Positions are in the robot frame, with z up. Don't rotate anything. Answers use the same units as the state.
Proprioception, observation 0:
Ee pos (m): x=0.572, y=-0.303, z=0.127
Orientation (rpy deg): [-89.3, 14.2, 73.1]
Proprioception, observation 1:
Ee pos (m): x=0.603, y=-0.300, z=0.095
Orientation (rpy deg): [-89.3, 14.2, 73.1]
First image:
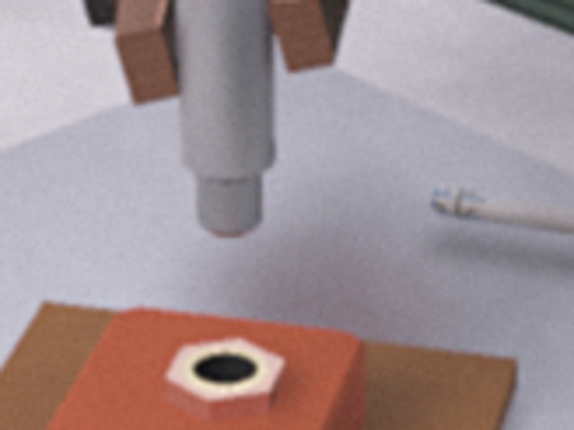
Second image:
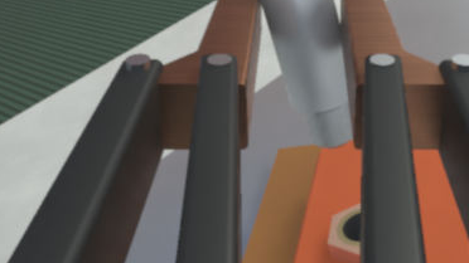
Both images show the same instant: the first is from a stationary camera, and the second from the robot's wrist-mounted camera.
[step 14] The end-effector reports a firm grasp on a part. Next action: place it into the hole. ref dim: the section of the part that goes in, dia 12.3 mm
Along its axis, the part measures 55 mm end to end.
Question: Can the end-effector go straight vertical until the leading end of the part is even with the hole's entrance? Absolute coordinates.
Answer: x=0.603, y=-0.300, z=0.065

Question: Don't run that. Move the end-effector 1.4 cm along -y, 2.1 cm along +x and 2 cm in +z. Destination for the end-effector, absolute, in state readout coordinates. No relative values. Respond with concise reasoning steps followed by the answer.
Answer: Now at x=0.603, y=-0.300, z=0.095
Move by x=0.021, y=-0.014, z=0.020
x: 0.603 + 0.021 = 0.624
y: -0.300 - 0.014 = -0.314
z: 0.095 + 0.020 = 0.115
Answer: x=0.624, y=-0.314, z=0.115
